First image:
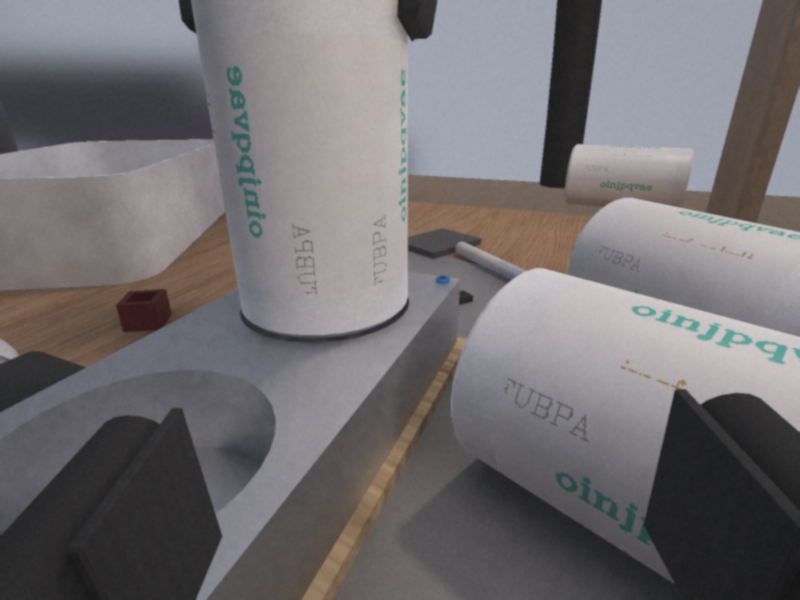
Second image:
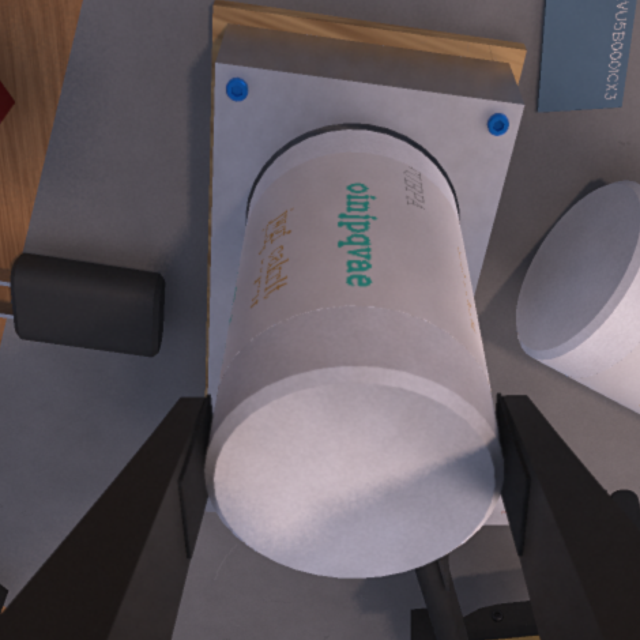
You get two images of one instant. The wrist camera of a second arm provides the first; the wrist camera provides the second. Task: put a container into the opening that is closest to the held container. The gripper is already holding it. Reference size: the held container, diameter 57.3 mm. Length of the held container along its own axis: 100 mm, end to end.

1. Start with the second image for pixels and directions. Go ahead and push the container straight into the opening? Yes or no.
Yes. It's lined up and straight, so push it straight in.
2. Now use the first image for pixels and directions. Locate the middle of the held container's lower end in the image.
[326, 301]
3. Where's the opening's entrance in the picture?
[326, 302]
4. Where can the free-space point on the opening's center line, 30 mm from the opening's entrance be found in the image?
[320, 218]
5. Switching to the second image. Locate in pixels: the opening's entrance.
[353, 227]
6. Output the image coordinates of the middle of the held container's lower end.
[353, 227]
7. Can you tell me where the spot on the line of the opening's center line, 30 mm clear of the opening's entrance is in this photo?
[353, 288]
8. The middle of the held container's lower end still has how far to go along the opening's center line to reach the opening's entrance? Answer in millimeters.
0.2 mm
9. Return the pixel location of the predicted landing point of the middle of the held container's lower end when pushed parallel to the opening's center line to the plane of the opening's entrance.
[353, 227]
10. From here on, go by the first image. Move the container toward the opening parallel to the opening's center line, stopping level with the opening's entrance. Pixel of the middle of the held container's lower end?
[326, 302]
